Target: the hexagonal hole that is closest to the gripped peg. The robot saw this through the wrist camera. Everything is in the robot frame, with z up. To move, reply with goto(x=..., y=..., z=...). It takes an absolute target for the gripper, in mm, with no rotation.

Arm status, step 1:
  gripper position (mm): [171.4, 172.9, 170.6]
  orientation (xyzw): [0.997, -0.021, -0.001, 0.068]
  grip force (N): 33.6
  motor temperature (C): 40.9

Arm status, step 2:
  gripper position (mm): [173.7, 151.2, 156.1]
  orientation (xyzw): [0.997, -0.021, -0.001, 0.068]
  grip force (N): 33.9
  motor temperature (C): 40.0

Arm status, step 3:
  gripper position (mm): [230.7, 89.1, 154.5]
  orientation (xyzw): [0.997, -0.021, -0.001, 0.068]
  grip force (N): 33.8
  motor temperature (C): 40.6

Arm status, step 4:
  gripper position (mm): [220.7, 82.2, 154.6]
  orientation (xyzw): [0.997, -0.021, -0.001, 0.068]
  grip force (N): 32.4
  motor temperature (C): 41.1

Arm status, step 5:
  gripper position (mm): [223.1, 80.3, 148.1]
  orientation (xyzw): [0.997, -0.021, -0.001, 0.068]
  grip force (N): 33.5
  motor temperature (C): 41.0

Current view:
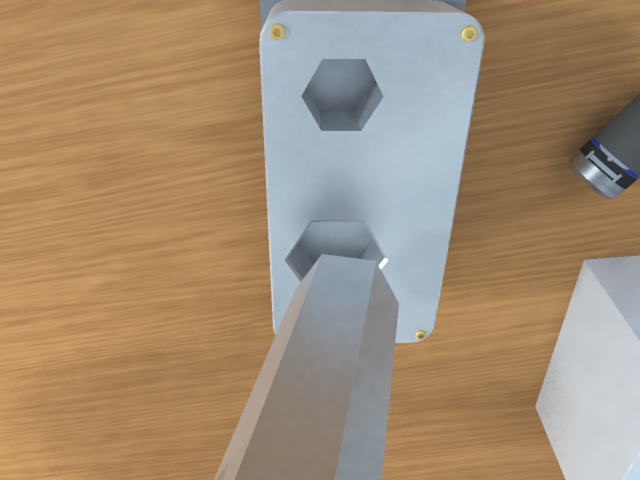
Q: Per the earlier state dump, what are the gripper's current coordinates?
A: [223.1, 80.3, 148.1]
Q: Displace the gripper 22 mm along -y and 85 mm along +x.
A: goto(x=308.1, y=58.3, z=148.1)
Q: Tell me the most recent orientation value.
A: [0.997, -0.021, -0.001, 0.068]
